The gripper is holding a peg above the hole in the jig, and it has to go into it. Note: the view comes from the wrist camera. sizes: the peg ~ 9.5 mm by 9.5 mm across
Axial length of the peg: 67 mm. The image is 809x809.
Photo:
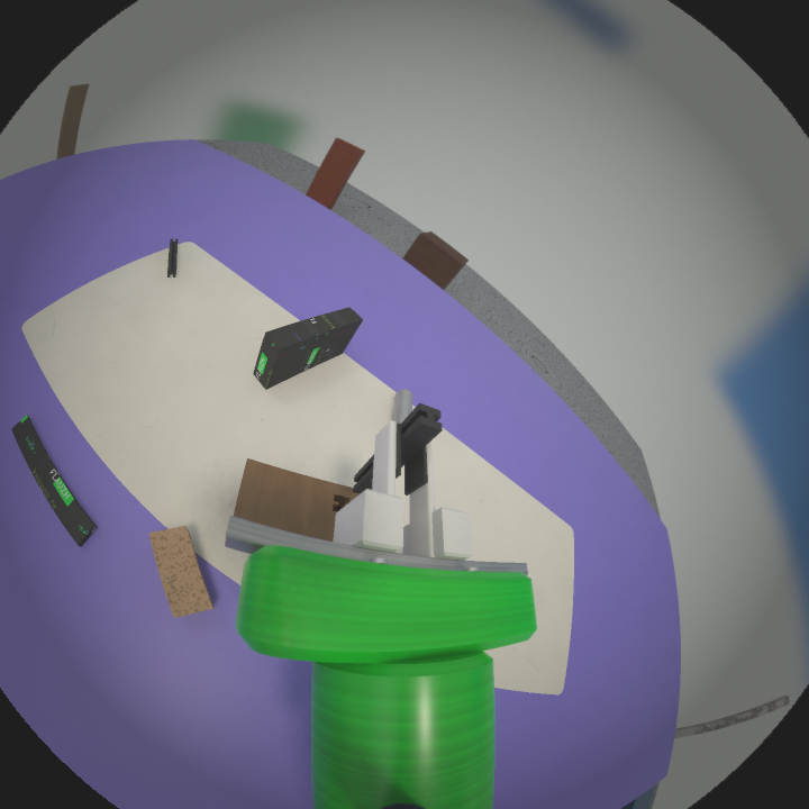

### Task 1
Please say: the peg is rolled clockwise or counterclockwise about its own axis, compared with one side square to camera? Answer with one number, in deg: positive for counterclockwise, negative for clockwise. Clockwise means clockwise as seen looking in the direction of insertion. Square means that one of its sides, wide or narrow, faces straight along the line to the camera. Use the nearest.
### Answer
+36
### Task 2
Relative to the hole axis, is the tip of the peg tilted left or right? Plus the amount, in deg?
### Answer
3° right
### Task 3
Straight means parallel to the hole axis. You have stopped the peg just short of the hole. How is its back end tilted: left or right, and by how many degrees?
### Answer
Left, 3°
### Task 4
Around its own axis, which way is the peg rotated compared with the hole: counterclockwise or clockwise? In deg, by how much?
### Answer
2° clockwise
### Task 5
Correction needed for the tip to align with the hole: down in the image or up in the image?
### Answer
Down
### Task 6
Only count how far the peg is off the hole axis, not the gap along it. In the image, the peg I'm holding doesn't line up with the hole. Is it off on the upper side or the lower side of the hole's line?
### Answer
upper
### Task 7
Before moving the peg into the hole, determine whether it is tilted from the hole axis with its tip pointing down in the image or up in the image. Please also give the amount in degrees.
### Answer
0°
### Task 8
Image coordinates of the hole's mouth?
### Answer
[342, 504]
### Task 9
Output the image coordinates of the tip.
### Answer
[361, 485]
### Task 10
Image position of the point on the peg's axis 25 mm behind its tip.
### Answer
[382, 465]
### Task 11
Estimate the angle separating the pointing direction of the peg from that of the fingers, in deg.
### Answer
90
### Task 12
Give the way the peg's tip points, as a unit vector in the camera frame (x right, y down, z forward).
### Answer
[-0.48, 0.56, 0.67]
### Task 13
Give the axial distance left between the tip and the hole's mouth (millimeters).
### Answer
25.2
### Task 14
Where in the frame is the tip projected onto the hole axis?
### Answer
[359, 489]
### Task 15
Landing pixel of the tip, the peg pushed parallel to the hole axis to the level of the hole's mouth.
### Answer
[344, 500]
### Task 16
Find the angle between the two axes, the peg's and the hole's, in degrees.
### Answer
3
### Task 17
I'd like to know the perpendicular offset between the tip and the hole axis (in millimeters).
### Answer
2.6
